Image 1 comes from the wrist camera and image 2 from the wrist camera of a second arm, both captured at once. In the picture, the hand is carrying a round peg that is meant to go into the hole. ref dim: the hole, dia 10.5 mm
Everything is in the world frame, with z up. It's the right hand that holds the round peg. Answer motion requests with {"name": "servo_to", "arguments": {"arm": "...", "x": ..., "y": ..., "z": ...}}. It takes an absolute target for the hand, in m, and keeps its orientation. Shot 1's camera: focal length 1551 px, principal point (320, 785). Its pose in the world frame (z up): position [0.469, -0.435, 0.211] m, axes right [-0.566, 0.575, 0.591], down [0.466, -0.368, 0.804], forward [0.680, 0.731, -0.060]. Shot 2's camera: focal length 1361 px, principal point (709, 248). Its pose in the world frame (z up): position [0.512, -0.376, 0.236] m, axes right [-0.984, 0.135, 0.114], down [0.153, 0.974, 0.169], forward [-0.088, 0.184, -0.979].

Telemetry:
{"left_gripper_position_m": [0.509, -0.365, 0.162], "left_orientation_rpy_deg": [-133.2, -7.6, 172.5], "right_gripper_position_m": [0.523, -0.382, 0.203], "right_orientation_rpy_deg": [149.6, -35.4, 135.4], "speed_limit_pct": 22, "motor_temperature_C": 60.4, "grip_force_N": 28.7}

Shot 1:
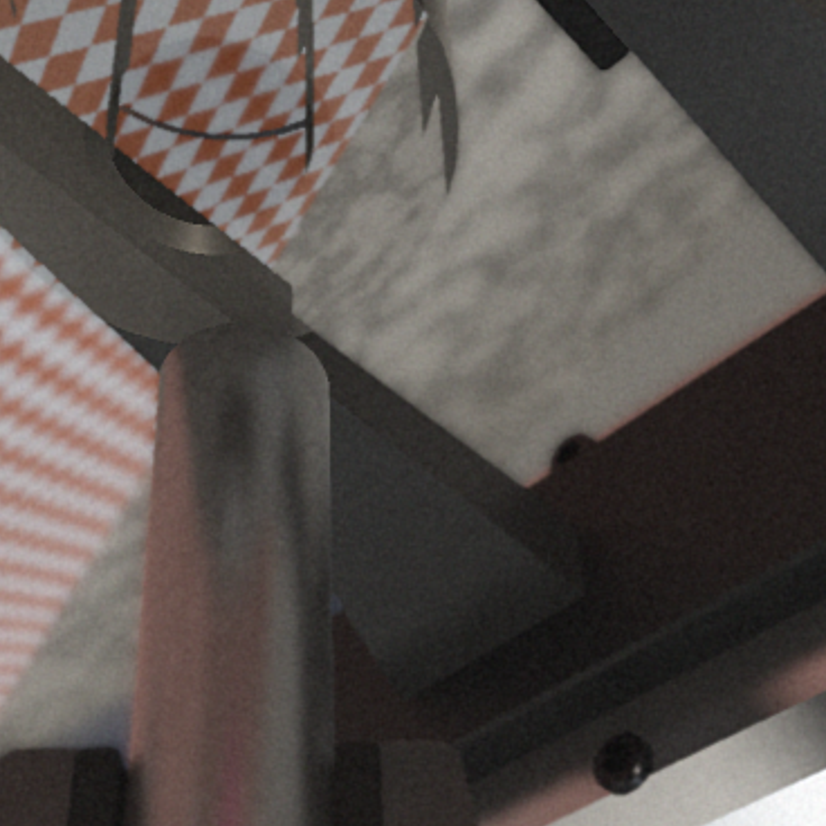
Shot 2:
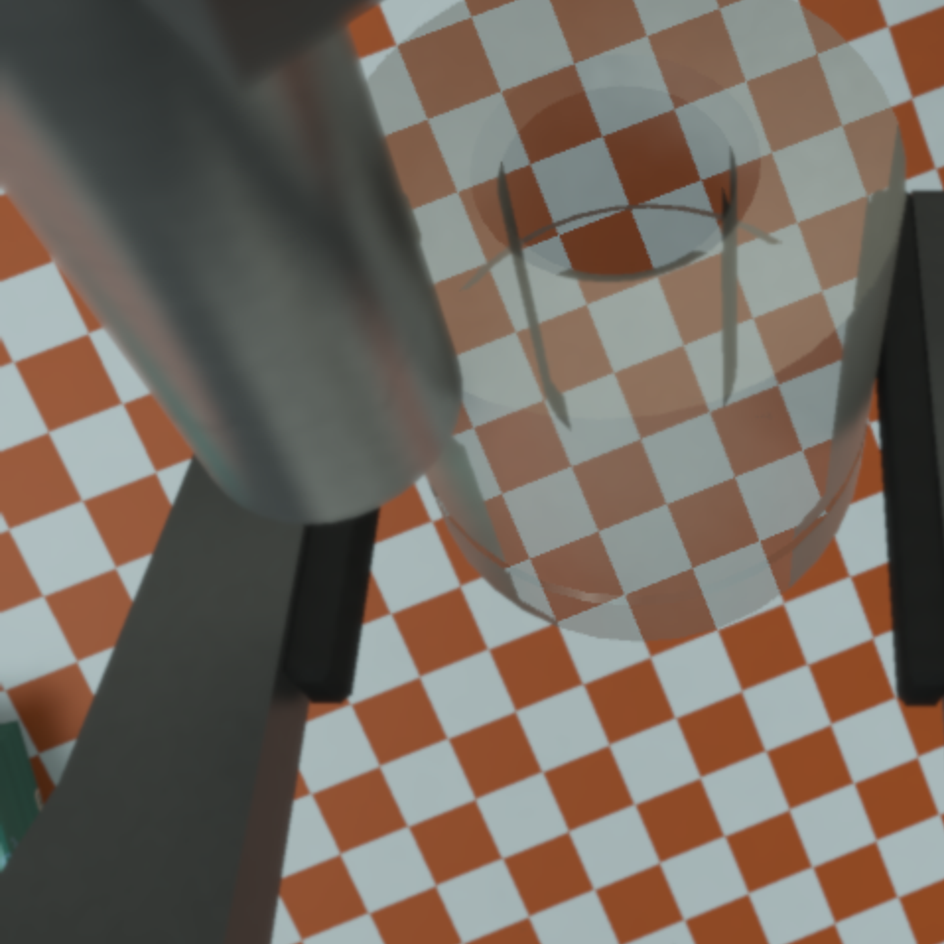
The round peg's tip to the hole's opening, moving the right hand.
{"name": "servo_to", "arguments": {"arm": "right", "x": 0.511, "y": -0.389, "z": 0.196}}
